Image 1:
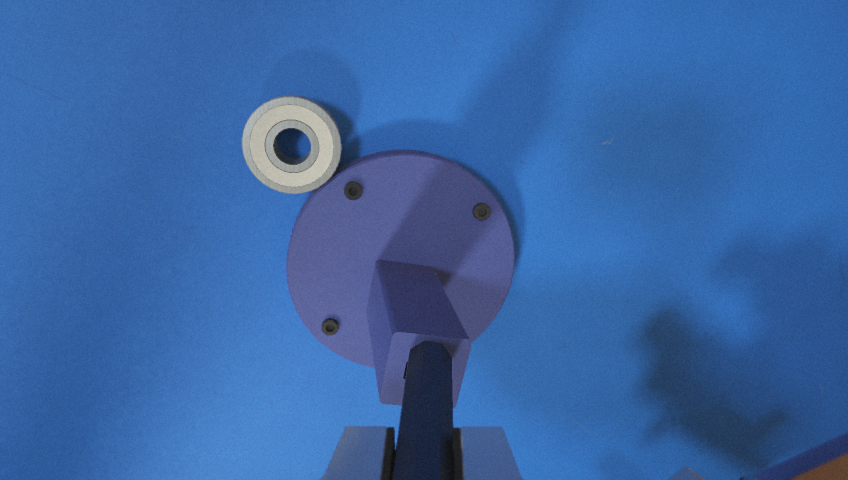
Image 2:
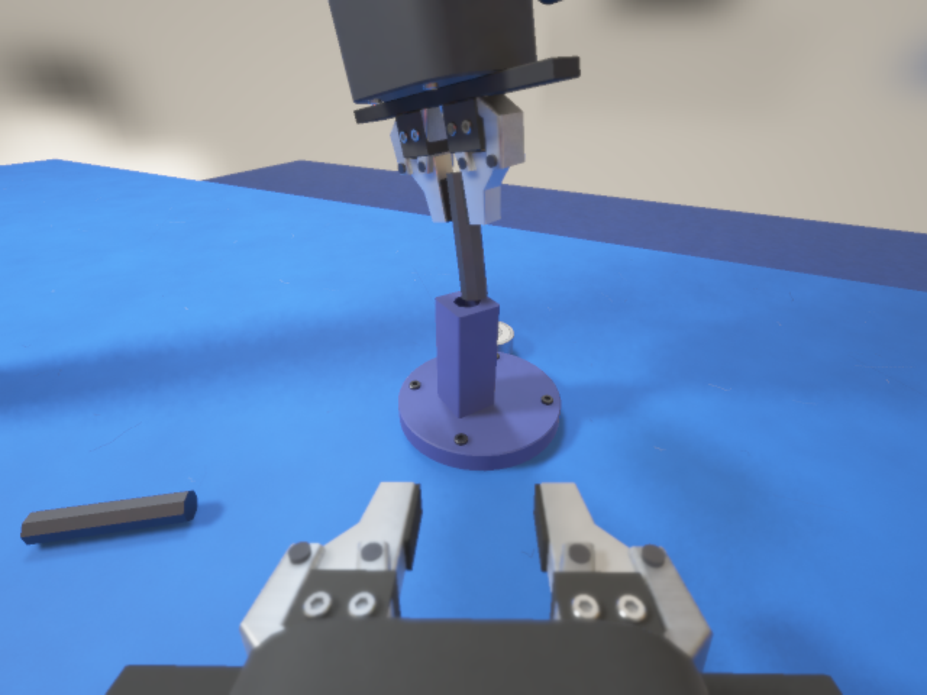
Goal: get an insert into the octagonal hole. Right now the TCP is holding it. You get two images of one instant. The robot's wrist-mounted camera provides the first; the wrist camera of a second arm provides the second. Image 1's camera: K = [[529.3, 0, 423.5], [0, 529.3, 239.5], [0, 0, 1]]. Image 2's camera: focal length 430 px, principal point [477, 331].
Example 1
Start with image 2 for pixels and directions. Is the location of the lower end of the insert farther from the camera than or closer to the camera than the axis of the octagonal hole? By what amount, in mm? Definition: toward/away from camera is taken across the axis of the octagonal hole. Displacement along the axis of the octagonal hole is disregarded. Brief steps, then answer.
Image 2: tip at [474, 296], octagonal hole at [467, 301]
Image 1: tip at [429, 360], octagonal hole at [425, 371]
Let g be the gap along the axis, d the offset away from image 2's camera, and s the offset to the right in image 2
s ≈ 3.7 mm
In image 2 it looks 2.3 mm out along the axis: 0.89 g + 0.45 d = 2.3
In image 1 it looks -2.6 mm out along the axis: 0.55 g - 0.73 d - 0.42 s = -2.6
Solving: g = 1.3 mm, d = 2.4 mm
=> 2.4 mm farther
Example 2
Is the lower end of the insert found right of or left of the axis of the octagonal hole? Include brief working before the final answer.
Tip at [474, 296], octagonal hole at [467, 301]
Gap along the axis ≈ 1.4 mm
Pushed straight in, it lands at [474, 299]
Its miss has a component of 7.8 px right
Scale that way ≈ 2.12 px/mm
Offset = 7.8 / 2.12 = 3.7 mm
=> Right
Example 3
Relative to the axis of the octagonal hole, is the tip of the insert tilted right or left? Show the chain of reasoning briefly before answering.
Tip at [474, 296]
50 mm back along its center line: [462, 185]
If it were straight, that would be at [477, 187]
The difference has a component of 15.1 px left
At about 2.38 px/mm, that's 15.1 / 2.38 = 6.3 mm
Its tail end leans asin(6.3 / 50) = 7° that way, so its tip points right
=> Right
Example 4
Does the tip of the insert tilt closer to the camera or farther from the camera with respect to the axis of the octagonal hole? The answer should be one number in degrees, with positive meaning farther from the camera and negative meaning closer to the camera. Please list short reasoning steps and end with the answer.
If it were straight, the insert would be seen about 64° from end-on
It's seen about 73° from end-on
Its tail end leans 73 - 64 = 9° farther from the camera, so its tip points closer to the camera
=> -9
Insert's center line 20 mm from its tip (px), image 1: [426, 401]
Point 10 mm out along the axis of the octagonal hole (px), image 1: [431, 392]
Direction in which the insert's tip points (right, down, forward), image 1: [0.04, -0.28, 0.96]
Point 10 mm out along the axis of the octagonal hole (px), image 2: [467, 281]
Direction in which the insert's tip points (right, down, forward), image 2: [0.10, 0.92, 0.37]
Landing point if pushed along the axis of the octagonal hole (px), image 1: [428, 358]
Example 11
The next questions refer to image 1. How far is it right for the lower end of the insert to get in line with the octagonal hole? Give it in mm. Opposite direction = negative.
-2.0
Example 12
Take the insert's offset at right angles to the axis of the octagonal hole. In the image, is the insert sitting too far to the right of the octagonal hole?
Yes
